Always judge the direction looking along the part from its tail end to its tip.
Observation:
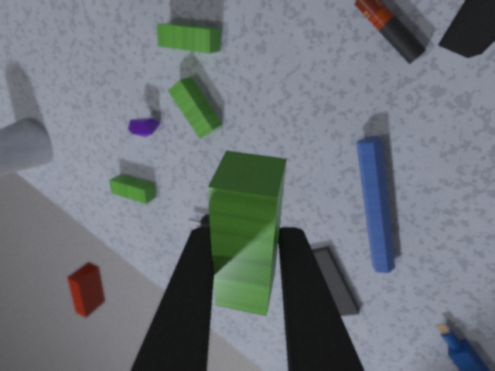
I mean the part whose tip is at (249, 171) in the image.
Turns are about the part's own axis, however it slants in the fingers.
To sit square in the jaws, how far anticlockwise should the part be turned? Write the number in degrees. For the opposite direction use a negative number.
-12.4
